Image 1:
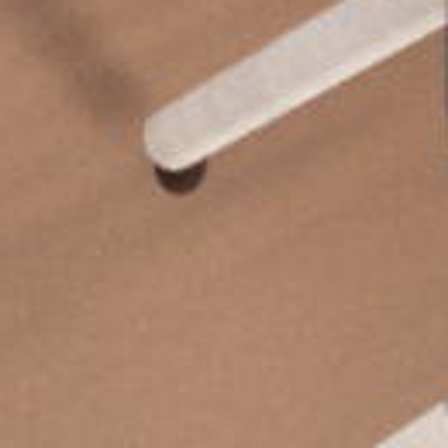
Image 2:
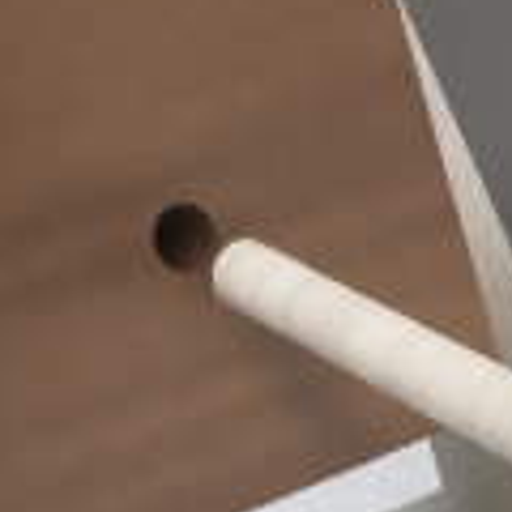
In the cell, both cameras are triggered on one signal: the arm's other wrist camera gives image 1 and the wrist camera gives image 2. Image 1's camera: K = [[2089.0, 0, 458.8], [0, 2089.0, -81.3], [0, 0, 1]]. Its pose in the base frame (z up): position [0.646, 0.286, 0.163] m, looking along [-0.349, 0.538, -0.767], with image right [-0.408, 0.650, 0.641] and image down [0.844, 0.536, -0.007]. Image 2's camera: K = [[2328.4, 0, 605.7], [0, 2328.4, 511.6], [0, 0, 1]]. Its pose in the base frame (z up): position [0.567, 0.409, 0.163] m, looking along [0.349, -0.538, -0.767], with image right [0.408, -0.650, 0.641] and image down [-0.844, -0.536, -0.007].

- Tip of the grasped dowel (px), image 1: (171, 139)
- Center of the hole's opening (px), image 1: (181, 164)
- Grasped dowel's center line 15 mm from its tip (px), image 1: (290, 70)
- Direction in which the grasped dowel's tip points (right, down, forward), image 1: [-0.59, 0.36, 0.73]
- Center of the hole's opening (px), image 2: (185, 238)
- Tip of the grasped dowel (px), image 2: (242, 272)
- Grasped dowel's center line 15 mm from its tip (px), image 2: (382, 347)
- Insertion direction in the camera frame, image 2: [-0.64, 0.01, 0.77]
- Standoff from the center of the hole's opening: 2.5 mm
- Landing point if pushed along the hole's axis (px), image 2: (220, 276)
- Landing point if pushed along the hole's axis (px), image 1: (151, 136)
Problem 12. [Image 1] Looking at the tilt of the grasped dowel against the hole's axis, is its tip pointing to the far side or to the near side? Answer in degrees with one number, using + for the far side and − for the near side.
5
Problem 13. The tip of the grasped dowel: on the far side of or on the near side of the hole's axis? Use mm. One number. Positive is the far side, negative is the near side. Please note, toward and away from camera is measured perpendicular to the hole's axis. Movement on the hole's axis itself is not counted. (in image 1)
-2.8
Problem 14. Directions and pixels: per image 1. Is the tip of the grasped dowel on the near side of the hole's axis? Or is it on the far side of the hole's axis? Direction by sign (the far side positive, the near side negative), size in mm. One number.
-2.8
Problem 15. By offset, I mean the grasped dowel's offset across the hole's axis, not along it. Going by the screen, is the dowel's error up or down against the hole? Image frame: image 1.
The error is up on the screen.
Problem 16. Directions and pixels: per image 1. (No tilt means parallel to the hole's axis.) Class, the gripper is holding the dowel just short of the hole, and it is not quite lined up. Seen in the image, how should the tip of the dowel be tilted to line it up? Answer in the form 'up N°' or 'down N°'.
up 20°
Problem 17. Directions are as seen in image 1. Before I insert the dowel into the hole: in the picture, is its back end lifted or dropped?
Lifted
